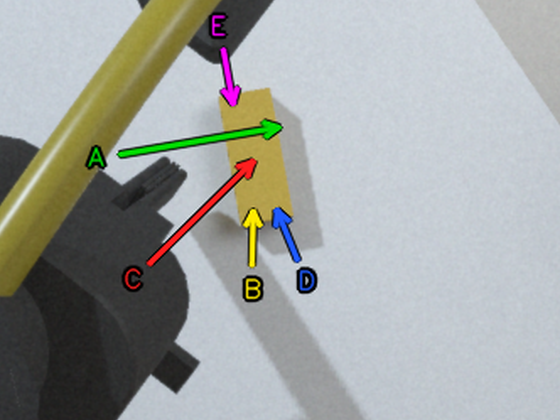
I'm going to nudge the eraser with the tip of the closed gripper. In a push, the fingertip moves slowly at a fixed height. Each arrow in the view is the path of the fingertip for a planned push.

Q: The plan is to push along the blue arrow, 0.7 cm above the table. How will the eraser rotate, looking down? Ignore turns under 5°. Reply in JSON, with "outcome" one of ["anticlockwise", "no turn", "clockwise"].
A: {"outcome": "no turn"}
